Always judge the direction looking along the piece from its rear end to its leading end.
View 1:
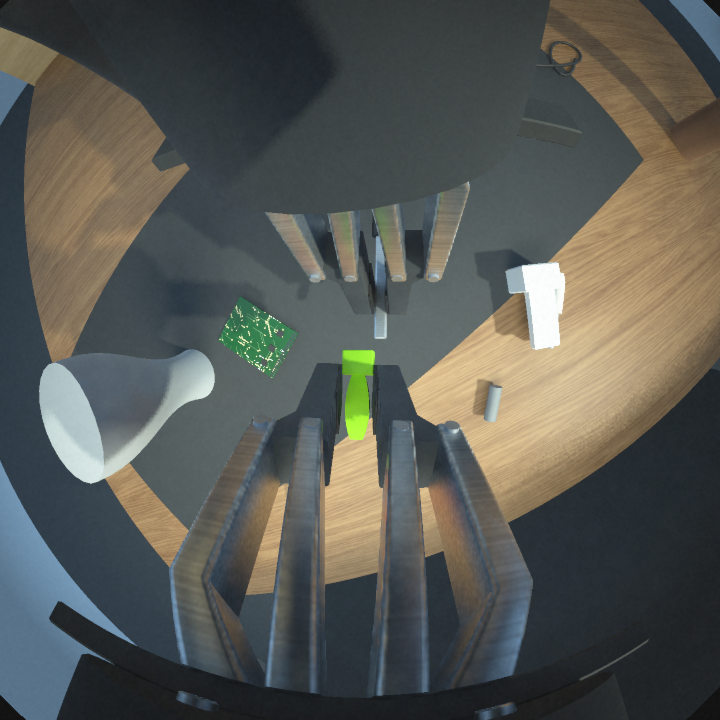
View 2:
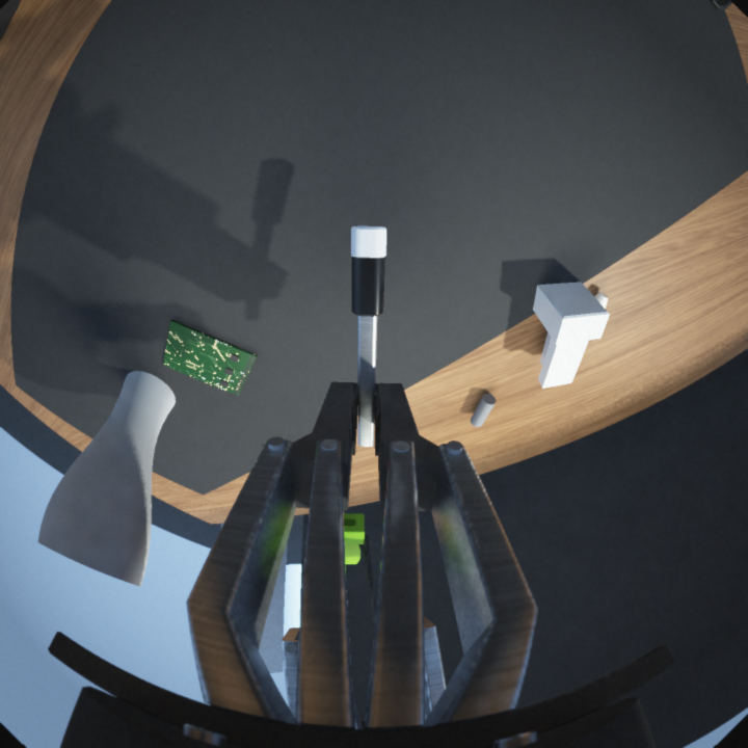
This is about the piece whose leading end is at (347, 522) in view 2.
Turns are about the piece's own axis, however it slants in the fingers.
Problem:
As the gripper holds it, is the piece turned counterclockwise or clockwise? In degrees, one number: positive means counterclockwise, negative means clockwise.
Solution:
7
